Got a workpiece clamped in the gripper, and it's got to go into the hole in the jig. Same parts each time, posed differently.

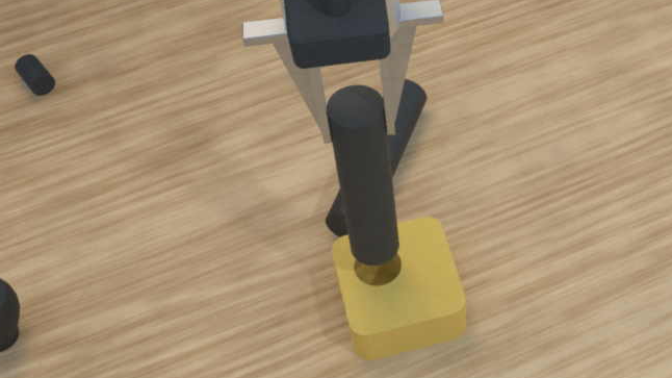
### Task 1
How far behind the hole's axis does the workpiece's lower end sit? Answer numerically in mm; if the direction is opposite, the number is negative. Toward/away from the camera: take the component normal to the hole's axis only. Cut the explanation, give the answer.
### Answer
0

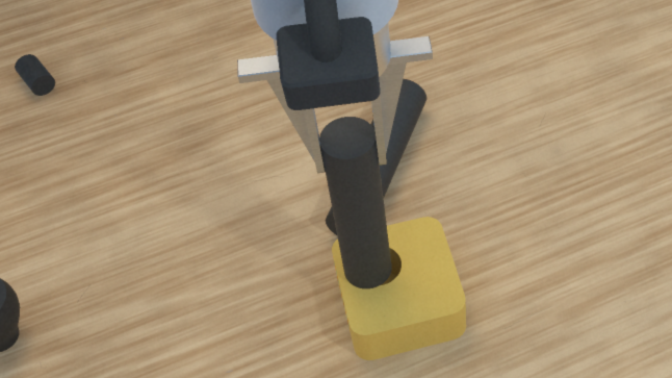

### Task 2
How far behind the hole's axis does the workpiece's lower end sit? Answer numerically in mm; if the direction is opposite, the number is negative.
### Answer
-1
